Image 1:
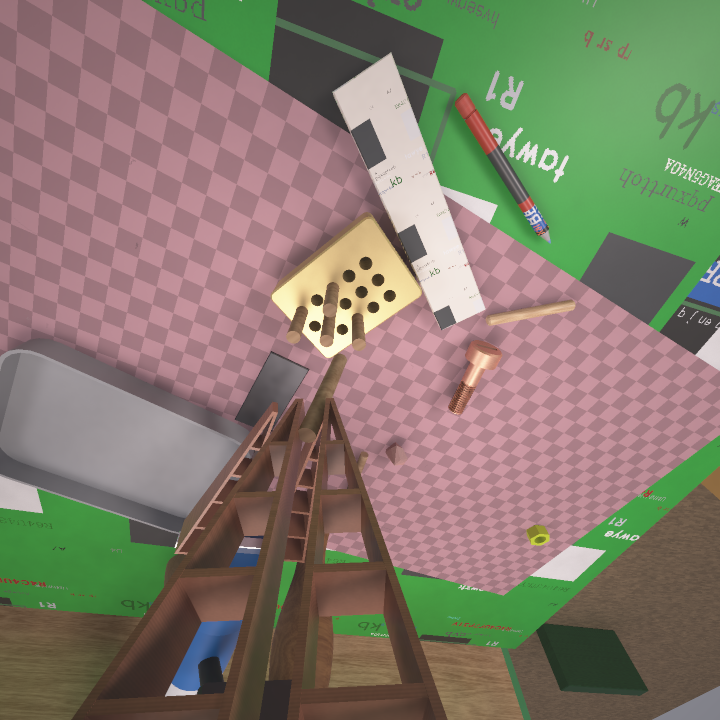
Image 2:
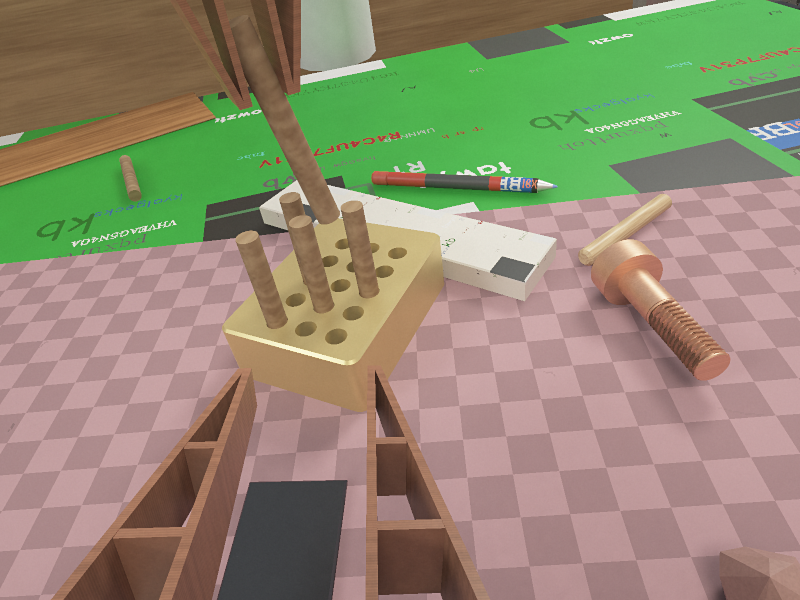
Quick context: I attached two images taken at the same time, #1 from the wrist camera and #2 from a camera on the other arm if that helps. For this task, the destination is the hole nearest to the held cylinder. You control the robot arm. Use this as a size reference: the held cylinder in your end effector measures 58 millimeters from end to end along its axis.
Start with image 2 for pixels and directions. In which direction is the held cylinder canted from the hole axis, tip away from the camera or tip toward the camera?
away
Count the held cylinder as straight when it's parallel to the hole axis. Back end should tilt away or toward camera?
away
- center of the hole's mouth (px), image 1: (342, 329)
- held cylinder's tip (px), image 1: (340, 359)
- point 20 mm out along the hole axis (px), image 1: (341, 344)
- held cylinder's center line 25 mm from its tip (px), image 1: (328, 386)
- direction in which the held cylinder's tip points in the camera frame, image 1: [0.15, -0.48, 0.87]
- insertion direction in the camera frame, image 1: [-0.04, -0.49, 0.87]
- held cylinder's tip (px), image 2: (328, 216)
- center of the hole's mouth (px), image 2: (353, 313)
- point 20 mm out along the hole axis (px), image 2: (342, 266)
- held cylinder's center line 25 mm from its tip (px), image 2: (293, 144)
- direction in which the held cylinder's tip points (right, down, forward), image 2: [0.29, 0.67, 0.68]
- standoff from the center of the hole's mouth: 38.6 mm
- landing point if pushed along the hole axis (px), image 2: (351, 312)
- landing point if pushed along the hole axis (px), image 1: (341, 328)
